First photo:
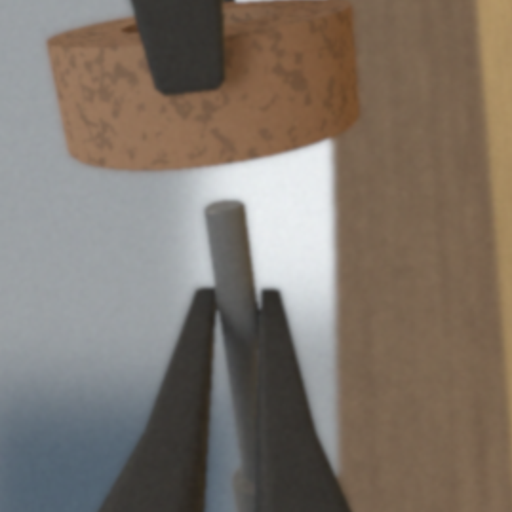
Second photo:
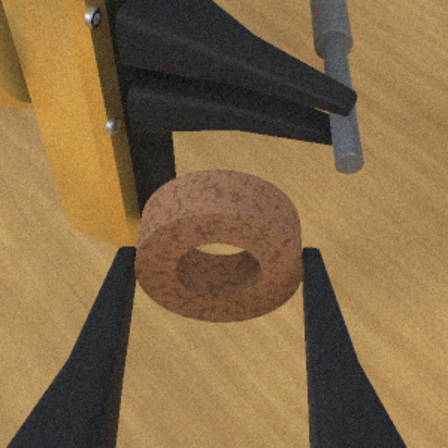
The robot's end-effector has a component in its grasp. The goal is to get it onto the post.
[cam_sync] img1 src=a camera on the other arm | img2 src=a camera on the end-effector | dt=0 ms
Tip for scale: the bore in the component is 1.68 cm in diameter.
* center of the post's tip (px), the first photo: [224, 204]
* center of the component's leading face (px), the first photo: [214, 130]
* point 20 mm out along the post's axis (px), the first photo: [205, 68]
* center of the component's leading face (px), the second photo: [221, 227]
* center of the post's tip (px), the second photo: [349, 164]
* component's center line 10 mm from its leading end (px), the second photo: [219, 264]
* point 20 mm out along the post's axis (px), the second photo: [358, 230]
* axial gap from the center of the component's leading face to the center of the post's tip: 17.3 mm
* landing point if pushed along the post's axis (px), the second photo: [223, 171]
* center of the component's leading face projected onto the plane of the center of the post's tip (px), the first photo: [233, 272]

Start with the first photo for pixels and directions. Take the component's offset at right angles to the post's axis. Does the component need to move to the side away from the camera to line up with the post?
Yes
